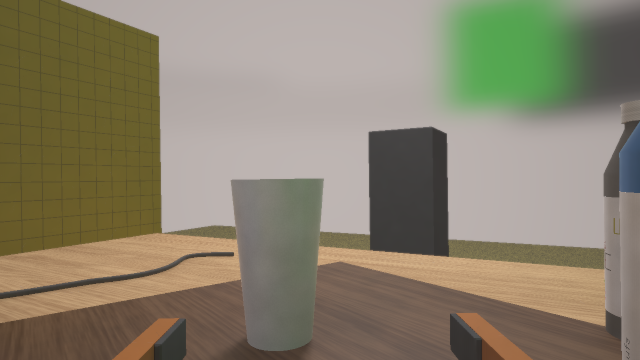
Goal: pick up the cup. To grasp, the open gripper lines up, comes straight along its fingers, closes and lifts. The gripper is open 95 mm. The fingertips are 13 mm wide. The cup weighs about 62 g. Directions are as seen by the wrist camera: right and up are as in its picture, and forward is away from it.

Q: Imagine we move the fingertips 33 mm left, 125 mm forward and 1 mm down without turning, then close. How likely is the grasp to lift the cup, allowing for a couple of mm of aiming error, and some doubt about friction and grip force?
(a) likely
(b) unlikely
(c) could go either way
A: a
